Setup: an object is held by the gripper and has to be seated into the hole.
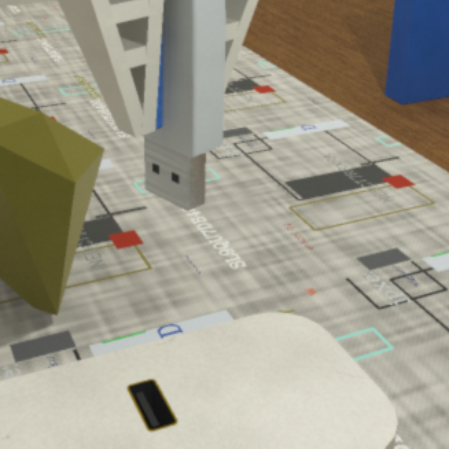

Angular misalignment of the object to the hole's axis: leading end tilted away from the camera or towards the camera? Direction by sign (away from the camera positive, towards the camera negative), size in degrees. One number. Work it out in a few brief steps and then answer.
If it were straight, the object would be seen about 62° from end-on
It's seen about 62° from end-on
Its back end leans 62 - 62 = 0°
Final answer: 0
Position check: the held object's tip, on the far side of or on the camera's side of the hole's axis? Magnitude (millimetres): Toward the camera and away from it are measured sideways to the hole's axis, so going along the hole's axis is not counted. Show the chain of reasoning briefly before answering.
Leading end at [174, 196], hole at [151, 404]
Gap along the axis ≈ 38.6 mm
Pushed straight in, it lands at [174, 364]
Its miss has a component of 39.3 px away from the camera
Scale that way ≈ 3.46 px/mm
Offset = 39.3 / 3.46 = 11.4 mm
Final answer: Far side, 11.4 mm
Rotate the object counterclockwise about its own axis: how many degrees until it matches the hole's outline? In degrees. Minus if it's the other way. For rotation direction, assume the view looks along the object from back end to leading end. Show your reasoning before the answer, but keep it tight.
Across its leading end, its midline runs from [165, 200] to [183, 193]
Matched to the hole, that would run from [163, 199] to [185, 194]
So it's rolled about 22° counterclockwise
Final answer: -22
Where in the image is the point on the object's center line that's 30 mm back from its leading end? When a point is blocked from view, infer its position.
[174, 42]
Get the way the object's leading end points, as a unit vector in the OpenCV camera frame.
[-0.02, 0.92, 0.38]
